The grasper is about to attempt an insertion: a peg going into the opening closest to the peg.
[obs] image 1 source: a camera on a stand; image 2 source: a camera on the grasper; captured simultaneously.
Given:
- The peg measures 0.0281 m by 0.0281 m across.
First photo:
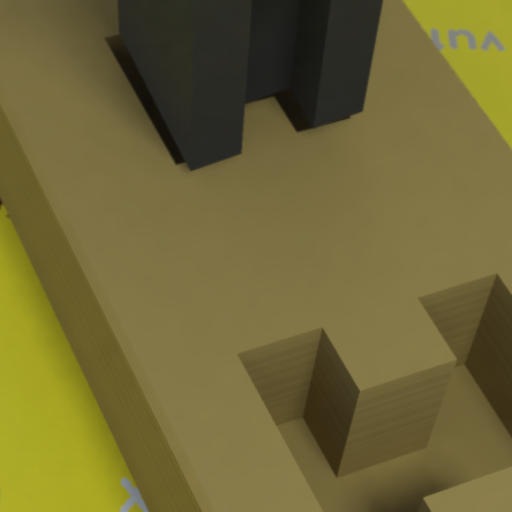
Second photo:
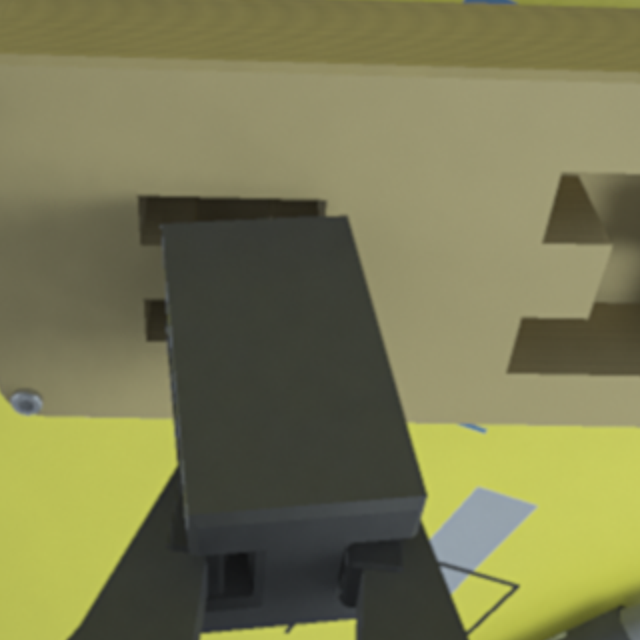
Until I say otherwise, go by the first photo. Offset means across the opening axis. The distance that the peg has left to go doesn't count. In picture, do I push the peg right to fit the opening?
No

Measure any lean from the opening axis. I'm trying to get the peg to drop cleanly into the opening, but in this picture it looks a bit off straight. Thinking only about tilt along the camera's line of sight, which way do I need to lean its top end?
Away from the camera

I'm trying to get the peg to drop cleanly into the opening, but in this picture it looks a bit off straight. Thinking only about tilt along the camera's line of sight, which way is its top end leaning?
Toward the camera

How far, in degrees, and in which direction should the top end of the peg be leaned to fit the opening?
2° to the right

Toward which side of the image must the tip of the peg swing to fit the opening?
Left

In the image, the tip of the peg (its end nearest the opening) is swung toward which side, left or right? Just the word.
right

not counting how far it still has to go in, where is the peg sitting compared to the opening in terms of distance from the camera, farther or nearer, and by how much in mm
nearer, 2.7 mm

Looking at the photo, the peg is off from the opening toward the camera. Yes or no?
Yes

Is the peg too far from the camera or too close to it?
Too close to the camera, by 2.7 mm.
